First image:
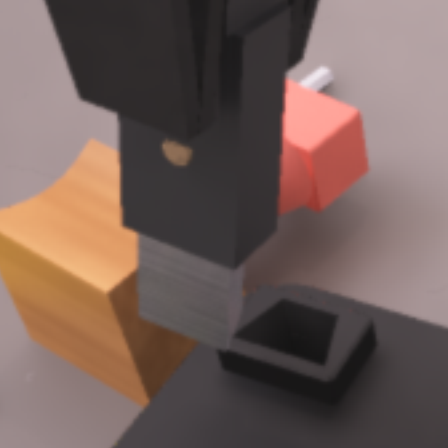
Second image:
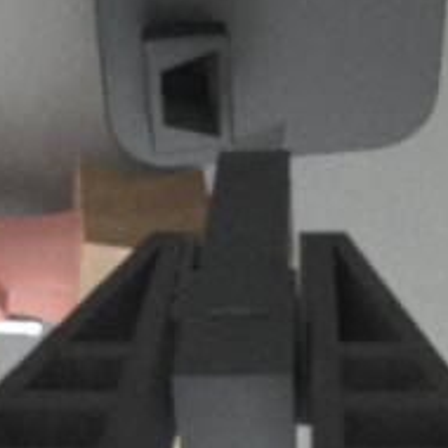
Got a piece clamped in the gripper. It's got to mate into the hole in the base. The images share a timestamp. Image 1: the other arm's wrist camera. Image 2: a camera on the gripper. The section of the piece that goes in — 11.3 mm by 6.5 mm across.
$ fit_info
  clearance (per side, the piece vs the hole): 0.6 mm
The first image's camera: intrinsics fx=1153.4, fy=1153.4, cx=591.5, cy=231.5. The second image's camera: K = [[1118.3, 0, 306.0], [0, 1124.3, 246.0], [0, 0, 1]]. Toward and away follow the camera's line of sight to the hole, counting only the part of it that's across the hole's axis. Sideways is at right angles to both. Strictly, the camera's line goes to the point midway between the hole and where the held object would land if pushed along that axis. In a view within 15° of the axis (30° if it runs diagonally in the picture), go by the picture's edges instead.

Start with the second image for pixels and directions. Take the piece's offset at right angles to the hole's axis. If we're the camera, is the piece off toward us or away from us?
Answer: away from us

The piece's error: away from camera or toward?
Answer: Away from the camera.

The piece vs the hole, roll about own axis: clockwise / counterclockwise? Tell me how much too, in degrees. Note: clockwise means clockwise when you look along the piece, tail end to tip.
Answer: Counterclockwise, 1°

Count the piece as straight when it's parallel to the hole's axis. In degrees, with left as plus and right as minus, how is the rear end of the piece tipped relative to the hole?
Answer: +9°

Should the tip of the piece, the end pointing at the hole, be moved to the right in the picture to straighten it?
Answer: No

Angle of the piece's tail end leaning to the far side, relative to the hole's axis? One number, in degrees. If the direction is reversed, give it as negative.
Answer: -10

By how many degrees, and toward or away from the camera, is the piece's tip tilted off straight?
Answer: 10 degrees, away from the camera.
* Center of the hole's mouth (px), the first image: (294, 328)
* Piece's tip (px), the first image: (199, 319)
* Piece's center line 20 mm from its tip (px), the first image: (201, 176)
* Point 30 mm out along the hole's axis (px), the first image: (250, 139)
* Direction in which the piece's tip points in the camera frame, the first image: [-0.21, 0.80, 0.57]
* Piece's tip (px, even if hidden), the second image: (261, 161)
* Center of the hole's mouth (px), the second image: (190, 96)
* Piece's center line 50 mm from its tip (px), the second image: (241, 372)
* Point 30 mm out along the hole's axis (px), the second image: (221, 216)
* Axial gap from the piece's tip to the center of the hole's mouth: 7.4 mm
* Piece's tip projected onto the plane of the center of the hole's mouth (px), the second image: (252, 134)
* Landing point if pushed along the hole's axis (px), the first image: (212, 361)

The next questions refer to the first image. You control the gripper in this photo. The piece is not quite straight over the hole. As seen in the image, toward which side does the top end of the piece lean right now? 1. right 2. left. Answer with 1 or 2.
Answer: 1

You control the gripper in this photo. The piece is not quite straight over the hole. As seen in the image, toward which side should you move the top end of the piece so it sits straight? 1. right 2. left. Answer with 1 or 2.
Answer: 2

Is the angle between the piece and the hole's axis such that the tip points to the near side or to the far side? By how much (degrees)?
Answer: Near side, 4°

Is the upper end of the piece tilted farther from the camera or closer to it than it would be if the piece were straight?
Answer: farther
